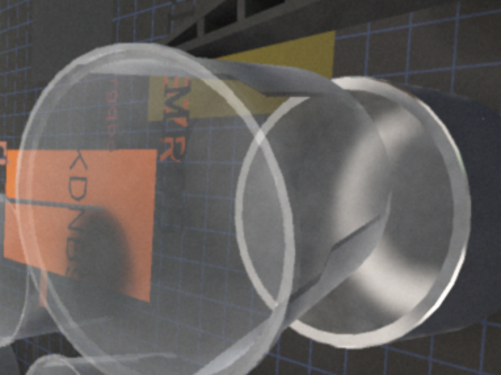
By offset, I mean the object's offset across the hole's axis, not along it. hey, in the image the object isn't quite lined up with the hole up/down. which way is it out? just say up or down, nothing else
up
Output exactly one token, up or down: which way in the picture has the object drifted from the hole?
up
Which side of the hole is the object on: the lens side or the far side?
the far side
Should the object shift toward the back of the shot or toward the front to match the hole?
Toward the front
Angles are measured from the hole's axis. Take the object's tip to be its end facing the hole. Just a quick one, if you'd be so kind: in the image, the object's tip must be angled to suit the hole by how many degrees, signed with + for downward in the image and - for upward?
+10.2°
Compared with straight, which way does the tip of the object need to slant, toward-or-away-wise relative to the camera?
Toward the camera
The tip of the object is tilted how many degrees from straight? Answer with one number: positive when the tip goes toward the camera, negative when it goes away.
-12.2°
